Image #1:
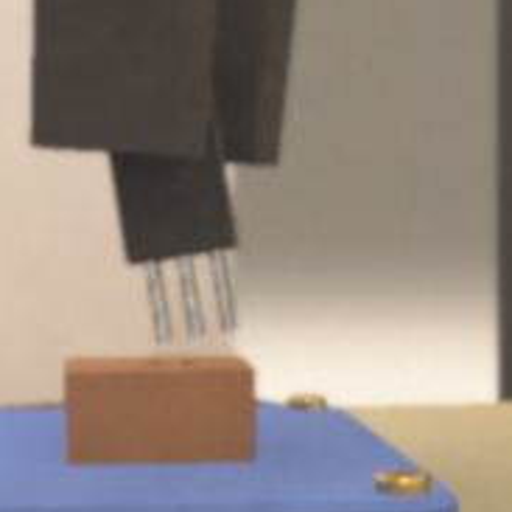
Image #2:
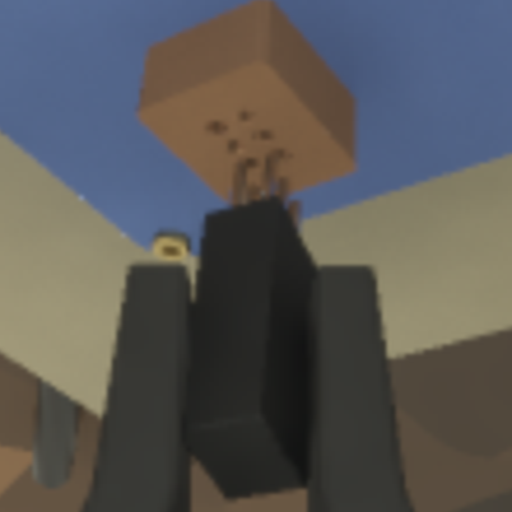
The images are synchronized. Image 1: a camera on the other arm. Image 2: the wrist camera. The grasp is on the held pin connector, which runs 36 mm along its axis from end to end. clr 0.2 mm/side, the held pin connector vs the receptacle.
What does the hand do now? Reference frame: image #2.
Tilt the held pin connector's tail end 9 degrees further from the camera, pivoting on its tip. Twist it 10 degrees anticlockwise, as seen from its tail end. Move the held pin connector 2.4 mm to the left and 3.6 mm nearer to the camera. Then push it straight in.

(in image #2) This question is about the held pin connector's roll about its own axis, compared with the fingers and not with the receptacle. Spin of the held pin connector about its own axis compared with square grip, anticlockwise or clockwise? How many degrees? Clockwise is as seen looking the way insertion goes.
23 degrees anticlockwise
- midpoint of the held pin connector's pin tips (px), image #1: (196, 336)
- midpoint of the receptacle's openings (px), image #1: (156, 363)
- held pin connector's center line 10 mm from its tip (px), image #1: (181, 243)
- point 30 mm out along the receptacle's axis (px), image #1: (152, 79)
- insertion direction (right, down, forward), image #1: [0.02, 1.00, 0.08]
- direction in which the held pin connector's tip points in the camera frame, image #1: [0.16, 0.99, 0.01]
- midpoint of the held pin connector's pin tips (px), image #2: (268, 185)
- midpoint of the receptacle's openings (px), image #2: (248, 141)
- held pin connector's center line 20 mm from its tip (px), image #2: (255, 324)
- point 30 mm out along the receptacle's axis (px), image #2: (230, 389)
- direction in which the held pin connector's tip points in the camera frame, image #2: [0.08, -0.80, 0.59]
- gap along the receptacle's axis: 2.8 mm
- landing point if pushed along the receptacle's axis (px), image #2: (270, 164)
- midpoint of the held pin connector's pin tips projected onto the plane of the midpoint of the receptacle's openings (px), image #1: (197, 362)

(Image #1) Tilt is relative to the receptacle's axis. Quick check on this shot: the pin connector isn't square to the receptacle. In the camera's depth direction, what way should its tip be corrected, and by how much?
Away from the camera, 4°

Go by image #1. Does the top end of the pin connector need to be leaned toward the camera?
Yes
